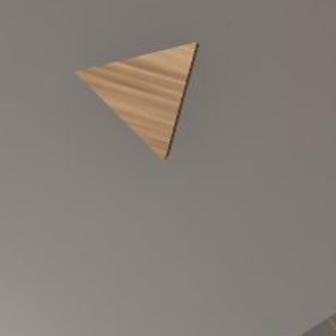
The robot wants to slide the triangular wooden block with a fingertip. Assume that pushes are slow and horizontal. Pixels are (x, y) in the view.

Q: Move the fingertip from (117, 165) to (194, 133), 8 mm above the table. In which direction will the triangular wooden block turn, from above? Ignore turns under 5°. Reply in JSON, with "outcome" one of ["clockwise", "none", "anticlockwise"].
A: {"outcome": "anticlockwise"}

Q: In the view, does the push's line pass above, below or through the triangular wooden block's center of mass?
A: Below it

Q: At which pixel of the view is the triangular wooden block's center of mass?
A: (148, 91)

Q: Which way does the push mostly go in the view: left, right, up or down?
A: right
